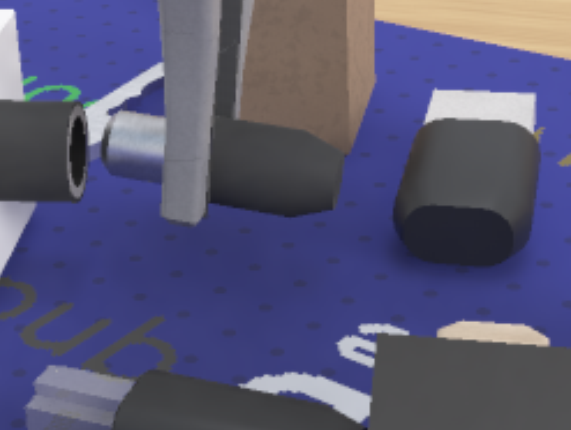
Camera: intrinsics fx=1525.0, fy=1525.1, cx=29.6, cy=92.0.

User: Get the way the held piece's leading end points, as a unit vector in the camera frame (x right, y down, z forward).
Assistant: [-0.94, -0.15, 0.30]

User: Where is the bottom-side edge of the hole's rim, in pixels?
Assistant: (77, 187)

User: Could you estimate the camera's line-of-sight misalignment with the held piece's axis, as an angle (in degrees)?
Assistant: 76 degrees

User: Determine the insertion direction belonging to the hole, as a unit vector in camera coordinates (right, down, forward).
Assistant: [-0.97, 0.00, 0.26]

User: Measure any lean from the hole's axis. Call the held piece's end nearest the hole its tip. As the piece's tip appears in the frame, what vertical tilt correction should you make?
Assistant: Tip tilted down

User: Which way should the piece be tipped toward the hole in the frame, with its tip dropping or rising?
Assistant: dropping

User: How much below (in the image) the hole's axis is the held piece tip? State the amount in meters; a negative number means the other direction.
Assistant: -0.002

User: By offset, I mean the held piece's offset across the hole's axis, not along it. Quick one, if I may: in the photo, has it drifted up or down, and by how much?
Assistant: Up, 2 mm

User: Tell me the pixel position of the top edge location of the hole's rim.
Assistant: (78, 115)

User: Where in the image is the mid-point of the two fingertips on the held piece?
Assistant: (199, 191)

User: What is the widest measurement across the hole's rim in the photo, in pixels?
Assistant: 71 px

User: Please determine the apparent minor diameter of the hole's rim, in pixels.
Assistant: 16 px

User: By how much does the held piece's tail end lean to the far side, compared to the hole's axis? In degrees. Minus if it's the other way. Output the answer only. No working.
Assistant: -2

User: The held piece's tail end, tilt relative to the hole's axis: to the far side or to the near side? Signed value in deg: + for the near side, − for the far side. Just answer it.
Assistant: +2

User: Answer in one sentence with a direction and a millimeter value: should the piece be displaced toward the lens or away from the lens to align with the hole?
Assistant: It should be displaced 6 mm toward the lens.

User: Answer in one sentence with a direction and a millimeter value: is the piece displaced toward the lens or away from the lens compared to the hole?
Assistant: It is displaced 6 mm away from the lens.

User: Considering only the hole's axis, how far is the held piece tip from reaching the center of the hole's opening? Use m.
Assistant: 0.004 m

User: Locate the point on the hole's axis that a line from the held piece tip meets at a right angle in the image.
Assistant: (99, 151)

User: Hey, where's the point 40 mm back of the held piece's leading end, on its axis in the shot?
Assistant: (329, 179)

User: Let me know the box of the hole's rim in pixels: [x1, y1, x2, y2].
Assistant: [69, 115, 85, 187]

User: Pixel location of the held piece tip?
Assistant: (107, 141)

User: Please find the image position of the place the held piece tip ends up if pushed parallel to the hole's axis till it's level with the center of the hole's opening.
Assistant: (85, 141)
